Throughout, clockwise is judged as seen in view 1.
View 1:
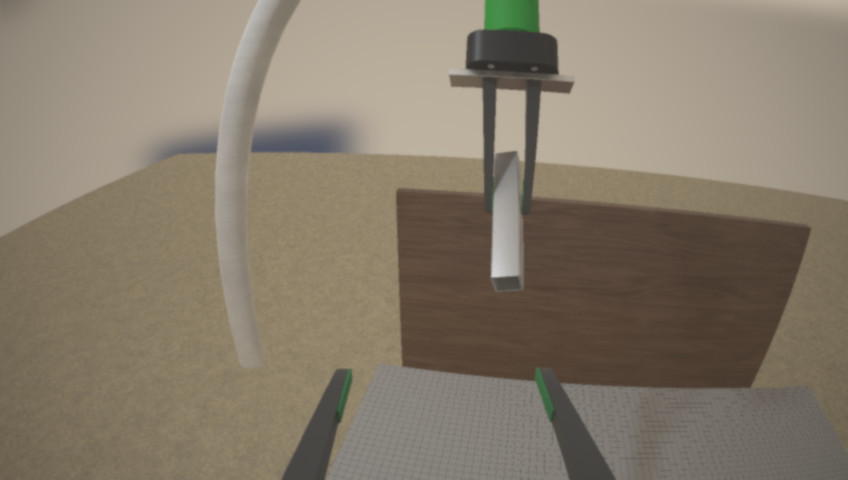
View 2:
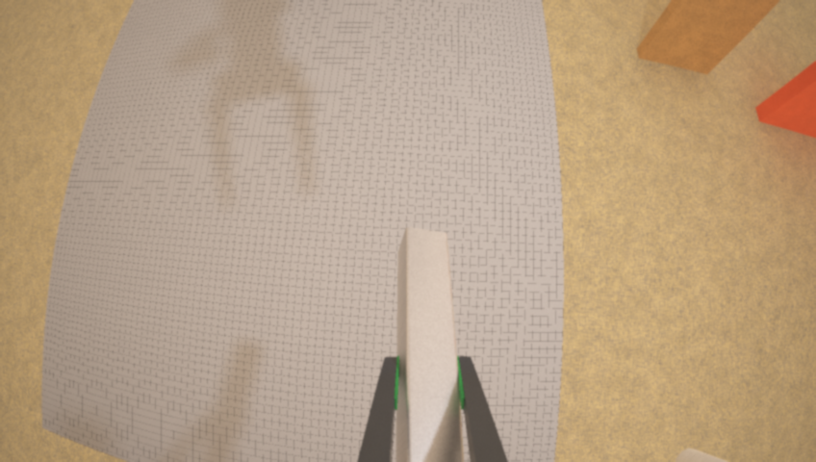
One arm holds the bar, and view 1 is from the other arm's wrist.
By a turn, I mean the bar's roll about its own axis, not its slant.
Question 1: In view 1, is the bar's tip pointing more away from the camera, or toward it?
toward

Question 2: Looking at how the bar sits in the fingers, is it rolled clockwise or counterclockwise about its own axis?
counterclockwise

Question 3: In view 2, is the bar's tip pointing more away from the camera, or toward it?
away
